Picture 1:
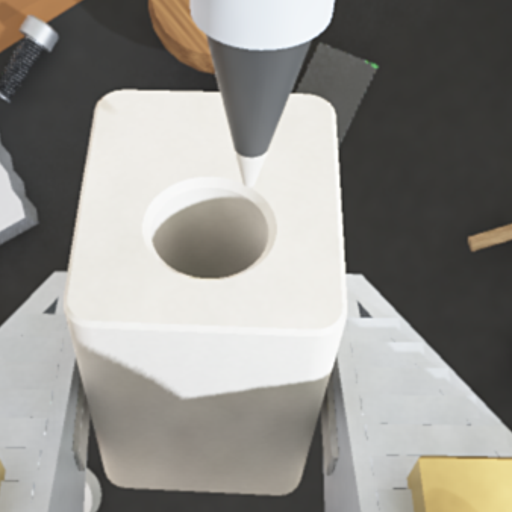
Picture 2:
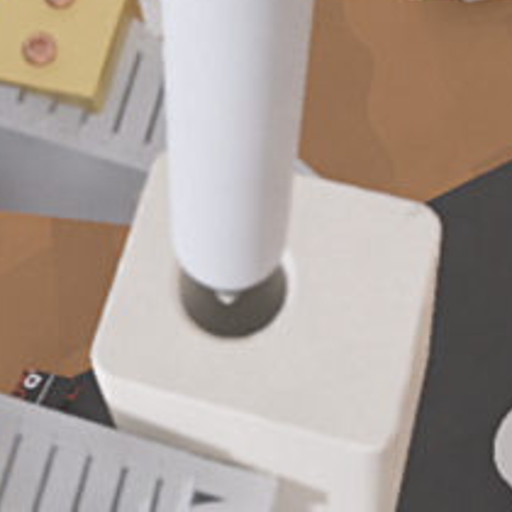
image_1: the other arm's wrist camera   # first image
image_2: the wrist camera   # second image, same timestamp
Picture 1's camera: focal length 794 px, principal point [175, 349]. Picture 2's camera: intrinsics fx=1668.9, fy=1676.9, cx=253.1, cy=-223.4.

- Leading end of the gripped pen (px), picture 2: [228, 296]
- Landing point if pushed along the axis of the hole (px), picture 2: [231, 315]
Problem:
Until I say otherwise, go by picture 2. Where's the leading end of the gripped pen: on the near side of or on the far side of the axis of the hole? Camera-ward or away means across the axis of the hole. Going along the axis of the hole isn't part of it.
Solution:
Near side
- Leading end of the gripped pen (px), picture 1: [248, 183]
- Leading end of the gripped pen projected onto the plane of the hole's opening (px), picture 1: [245, 221]
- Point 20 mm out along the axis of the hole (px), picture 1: [212, 60]
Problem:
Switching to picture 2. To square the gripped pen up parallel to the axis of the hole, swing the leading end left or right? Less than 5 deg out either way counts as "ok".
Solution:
ok
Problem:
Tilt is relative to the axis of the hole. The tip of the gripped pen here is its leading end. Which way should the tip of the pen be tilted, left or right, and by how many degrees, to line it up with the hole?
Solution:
Right, 4 degrees
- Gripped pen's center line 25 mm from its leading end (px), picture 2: [231, 202]
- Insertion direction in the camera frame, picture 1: [0.02, 0.52, 0.85]
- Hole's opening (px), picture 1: [209, 226]
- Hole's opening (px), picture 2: [233, 280]
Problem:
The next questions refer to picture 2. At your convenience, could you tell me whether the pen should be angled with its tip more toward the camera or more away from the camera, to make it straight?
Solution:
Toward
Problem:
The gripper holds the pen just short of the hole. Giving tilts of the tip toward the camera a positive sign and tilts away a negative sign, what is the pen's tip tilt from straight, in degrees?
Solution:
-2°
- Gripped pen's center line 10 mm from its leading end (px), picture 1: [254, 94]
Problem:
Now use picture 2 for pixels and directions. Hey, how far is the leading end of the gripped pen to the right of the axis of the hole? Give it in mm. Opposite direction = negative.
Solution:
-0.8
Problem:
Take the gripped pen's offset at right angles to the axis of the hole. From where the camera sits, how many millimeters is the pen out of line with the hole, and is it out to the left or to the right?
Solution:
0.8 mm, to the left
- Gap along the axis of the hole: 5.5 mm
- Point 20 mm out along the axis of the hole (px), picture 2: [221, 205]
